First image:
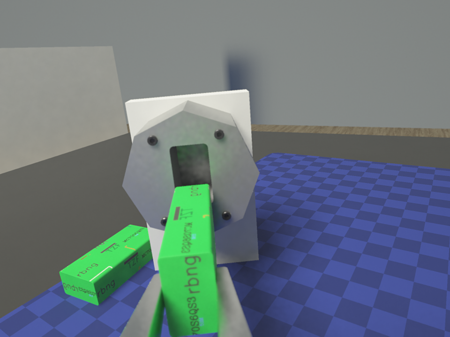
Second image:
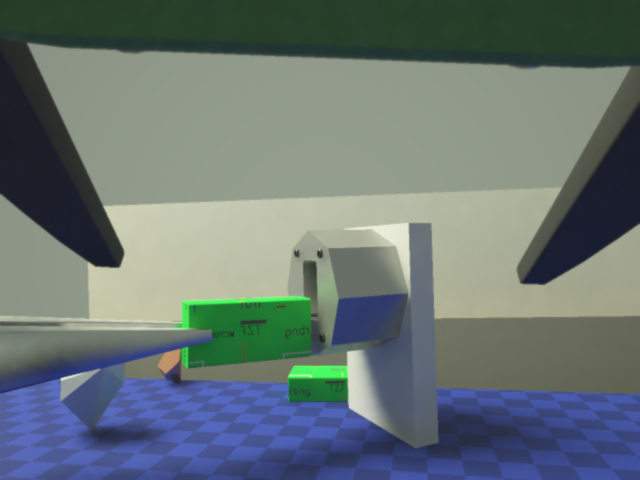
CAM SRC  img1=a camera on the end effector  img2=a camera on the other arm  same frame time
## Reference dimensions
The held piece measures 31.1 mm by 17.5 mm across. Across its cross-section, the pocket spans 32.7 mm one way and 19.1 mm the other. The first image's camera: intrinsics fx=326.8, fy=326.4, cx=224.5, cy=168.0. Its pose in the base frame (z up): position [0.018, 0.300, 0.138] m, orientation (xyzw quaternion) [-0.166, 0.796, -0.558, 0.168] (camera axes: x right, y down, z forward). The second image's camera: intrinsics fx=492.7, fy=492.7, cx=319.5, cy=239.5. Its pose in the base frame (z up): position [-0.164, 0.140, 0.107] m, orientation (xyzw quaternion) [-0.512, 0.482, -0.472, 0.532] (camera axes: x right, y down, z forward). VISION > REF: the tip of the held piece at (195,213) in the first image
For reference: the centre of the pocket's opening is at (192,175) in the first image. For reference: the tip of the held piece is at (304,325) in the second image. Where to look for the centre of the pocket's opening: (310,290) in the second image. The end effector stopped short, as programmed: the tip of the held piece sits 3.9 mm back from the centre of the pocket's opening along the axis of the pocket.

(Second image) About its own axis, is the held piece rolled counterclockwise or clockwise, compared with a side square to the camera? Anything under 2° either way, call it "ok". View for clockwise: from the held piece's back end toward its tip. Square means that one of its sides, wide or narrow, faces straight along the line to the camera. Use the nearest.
Clockwise
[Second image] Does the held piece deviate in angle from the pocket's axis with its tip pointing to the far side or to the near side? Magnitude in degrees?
Far side, 1.0°
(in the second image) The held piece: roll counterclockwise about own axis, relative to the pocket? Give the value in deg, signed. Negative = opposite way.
0.0
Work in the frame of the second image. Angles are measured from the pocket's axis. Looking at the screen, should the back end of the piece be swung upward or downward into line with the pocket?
downward
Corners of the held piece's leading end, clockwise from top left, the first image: (174,187), (209,183), (215,238), (182,242)
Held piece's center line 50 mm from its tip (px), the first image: (192,270)
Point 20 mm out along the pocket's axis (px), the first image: (190,191)
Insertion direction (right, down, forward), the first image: [-0.05, -0.32, 0.95]
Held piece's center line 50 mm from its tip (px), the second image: (214,331)
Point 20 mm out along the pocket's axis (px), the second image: (276,292)
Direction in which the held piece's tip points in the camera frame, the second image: [0.90, 0.01, 0.43]
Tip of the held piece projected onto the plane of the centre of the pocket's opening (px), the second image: (311,324)
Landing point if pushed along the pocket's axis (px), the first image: (195,210)
